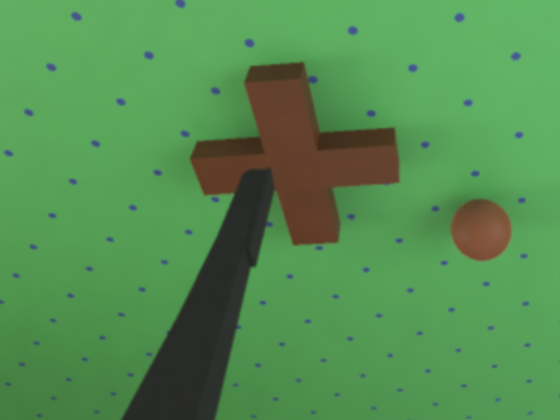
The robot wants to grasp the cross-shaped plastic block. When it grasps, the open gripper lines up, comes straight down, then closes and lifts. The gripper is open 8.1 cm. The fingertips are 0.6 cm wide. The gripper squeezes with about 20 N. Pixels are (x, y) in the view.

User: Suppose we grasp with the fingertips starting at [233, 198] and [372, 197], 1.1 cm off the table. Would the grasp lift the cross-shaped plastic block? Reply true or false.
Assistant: true
